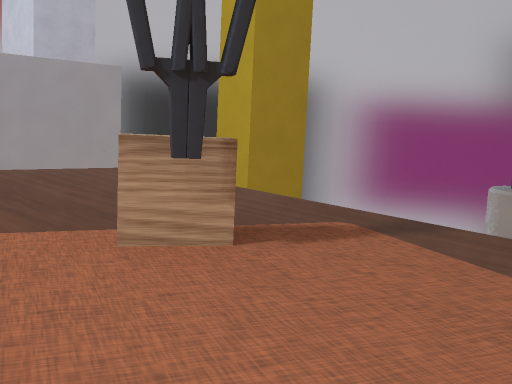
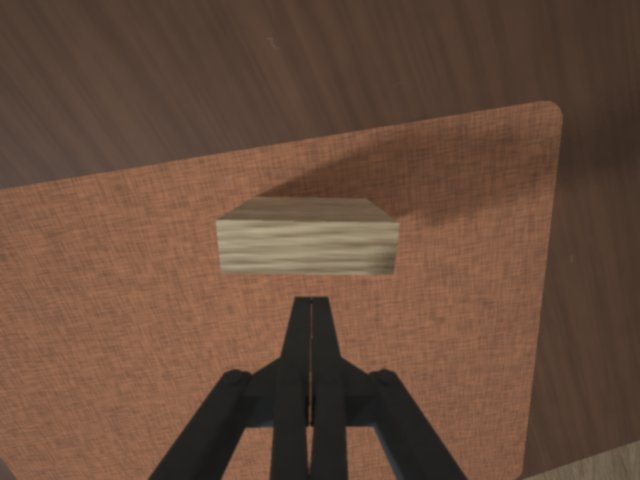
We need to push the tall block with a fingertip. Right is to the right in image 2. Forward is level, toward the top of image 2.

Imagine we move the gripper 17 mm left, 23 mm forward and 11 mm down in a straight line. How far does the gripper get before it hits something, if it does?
About 22 mm
